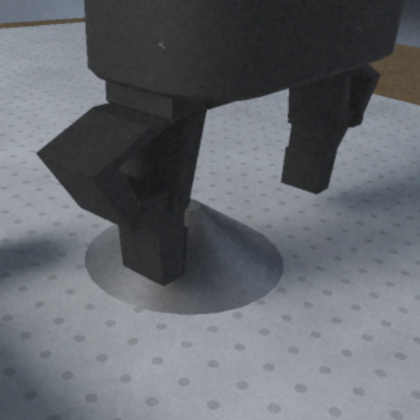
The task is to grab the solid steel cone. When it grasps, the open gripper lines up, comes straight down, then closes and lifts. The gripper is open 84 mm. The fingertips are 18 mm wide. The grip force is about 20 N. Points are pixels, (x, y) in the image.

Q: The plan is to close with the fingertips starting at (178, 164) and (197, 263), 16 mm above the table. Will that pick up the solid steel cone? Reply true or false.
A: false
